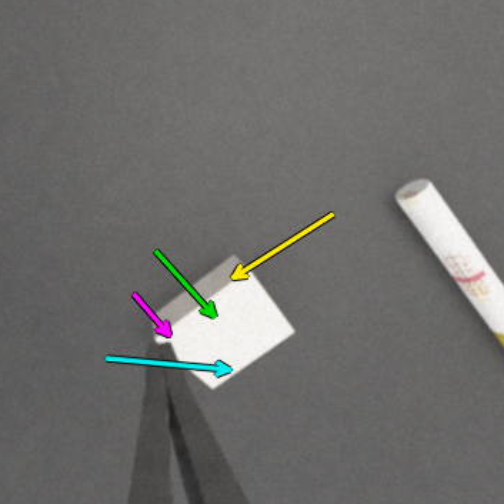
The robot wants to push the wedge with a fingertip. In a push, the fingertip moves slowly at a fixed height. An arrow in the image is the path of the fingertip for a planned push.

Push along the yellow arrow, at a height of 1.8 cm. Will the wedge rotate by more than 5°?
Yes
